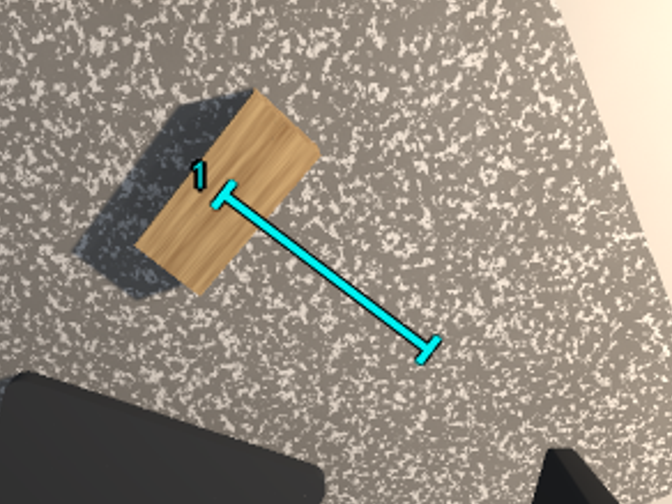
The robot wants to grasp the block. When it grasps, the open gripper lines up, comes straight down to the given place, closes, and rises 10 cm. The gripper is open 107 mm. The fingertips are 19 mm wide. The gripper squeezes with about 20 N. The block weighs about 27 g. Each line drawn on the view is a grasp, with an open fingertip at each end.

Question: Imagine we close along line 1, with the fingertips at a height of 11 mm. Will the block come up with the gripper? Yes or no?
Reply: No
